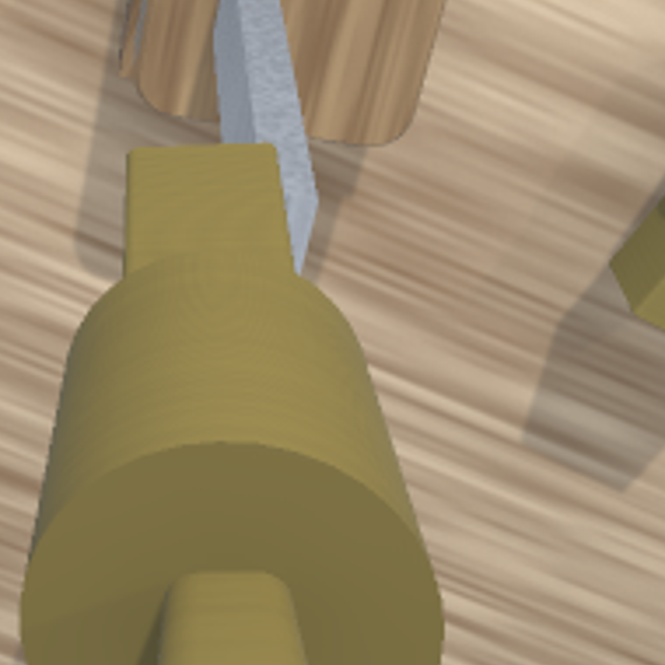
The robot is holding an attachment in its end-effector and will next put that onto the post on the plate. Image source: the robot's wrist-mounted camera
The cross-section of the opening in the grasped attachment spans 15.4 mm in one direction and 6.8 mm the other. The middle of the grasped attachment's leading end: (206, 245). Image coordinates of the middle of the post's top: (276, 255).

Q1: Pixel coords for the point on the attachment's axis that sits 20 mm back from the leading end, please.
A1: (215, 394)

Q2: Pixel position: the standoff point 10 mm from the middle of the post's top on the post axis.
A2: (285, 318)

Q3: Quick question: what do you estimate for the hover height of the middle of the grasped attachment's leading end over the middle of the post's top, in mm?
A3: 9.2

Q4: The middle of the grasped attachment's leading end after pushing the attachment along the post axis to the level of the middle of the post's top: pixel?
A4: (203, 190)

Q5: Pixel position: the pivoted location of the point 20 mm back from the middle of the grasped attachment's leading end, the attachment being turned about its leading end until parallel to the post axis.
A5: (215, 394)

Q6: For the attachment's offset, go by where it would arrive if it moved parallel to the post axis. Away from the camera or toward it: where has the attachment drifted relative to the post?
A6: Toward it

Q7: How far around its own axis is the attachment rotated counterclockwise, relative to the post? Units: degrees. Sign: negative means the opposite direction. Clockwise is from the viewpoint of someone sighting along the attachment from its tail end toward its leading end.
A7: 13
